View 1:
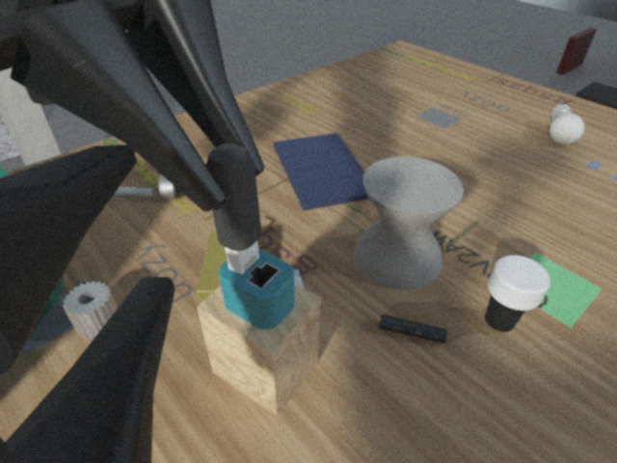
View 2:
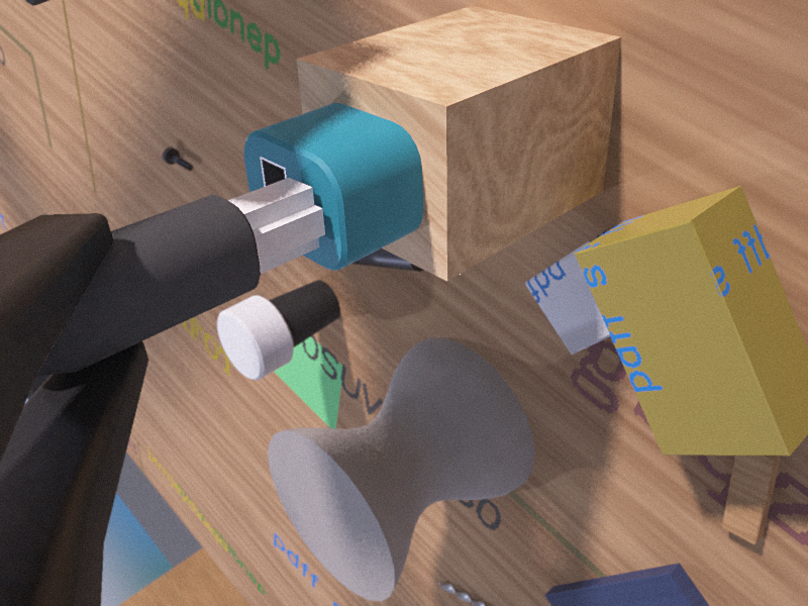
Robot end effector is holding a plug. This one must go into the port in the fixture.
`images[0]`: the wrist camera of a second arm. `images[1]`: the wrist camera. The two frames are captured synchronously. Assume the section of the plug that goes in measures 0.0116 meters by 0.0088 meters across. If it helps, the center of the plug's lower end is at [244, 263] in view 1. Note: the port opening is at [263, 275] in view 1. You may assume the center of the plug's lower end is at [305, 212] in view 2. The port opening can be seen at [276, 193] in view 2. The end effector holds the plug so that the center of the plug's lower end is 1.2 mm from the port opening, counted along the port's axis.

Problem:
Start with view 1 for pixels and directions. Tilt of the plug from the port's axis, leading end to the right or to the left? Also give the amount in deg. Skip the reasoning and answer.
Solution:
1.1° right
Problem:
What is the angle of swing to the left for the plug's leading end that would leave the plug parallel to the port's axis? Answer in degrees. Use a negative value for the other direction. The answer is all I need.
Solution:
1.1
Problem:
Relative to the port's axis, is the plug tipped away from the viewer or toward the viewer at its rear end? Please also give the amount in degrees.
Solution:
1.0° toward
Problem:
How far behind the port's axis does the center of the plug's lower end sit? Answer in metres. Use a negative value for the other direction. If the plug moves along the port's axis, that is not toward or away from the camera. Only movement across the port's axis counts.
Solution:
0.0069
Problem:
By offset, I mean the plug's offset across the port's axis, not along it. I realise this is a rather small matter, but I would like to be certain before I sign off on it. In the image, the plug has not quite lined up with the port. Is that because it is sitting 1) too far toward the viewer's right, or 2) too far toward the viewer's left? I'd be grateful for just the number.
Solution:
2
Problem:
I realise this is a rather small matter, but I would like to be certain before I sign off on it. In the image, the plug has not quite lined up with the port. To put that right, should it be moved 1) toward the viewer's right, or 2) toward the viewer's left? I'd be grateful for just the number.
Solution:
1
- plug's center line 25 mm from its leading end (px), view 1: [237, 217]
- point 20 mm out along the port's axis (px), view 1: [260, 238]
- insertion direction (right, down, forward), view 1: [-0.01, 0.75, 0.66]
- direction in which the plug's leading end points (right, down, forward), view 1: [0.01, 0.74, 0.67]
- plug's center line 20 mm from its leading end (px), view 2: [208, 252]
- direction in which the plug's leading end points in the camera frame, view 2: [0.72, -0.39, 0.58]
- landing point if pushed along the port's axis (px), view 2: [310, 210]
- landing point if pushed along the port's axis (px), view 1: [244, 265]
